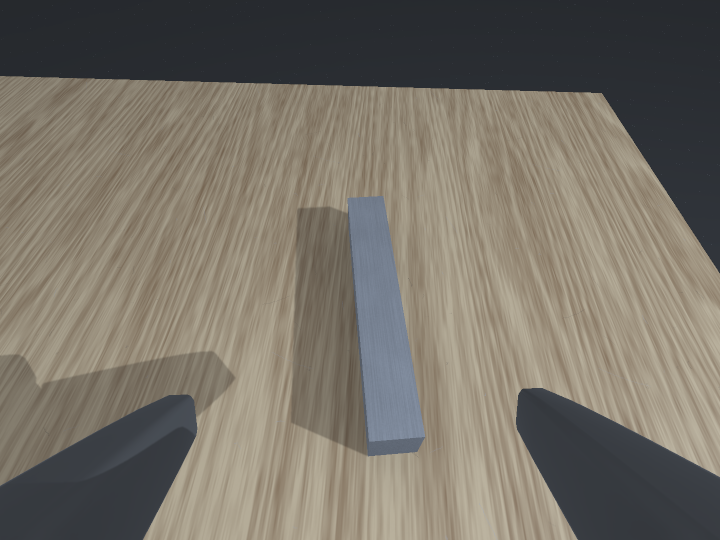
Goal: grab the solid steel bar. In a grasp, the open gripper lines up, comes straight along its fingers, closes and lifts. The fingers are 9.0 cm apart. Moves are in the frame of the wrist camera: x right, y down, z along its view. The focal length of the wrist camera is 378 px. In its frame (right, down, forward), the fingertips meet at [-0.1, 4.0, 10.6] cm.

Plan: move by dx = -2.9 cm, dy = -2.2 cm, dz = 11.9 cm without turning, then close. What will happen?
A finger hits the solid steel bar on the way in.
